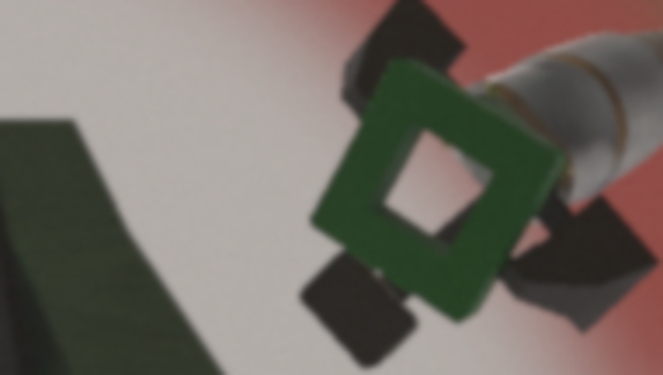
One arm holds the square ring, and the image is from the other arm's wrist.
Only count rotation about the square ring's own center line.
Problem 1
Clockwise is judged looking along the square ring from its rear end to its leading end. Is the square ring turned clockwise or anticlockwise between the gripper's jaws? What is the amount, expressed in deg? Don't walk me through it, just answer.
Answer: clockwise, 16°

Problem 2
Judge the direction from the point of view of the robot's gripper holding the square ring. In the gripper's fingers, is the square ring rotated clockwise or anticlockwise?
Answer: clockwise

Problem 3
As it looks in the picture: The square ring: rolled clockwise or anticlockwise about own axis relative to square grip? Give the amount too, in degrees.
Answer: anticlockwise, 16°
